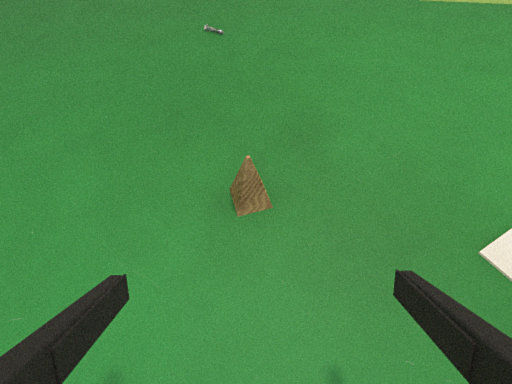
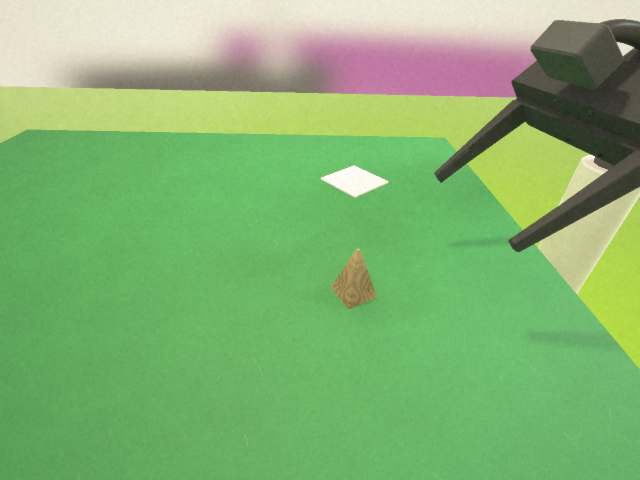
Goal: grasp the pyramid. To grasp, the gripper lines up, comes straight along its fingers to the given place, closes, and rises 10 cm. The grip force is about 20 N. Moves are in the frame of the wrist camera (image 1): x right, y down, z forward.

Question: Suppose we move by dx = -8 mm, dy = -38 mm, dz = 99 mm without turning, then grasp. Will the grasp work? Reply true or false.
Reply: false
